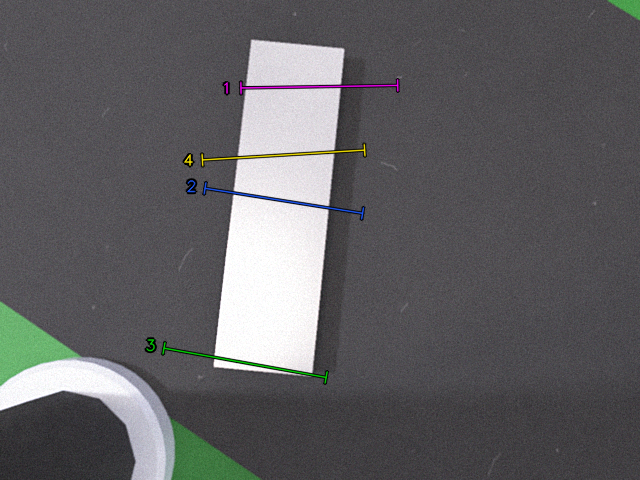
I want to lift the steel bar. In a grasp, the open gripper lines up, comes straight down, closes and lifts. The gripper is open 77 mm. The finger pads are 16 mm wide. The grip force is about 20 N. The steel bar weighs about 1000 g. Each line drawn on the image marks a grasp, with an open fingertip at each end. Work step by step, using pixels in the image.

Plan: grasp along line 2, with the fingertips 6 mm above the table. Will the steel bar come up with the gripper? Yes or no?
Open fingertips: (205, 188) and (362, 213)
Way in: clear.
The fingers overlap it by 14 mm from their tips.
Width at the pads: 44 mm
Once gripped, the pads press on it head-on.
Weight: about 1000 g
Center of mass: (282, 206), 4 mm horizontally from the middle of where it's gripped
The pads can hold that.
Answer: Yes
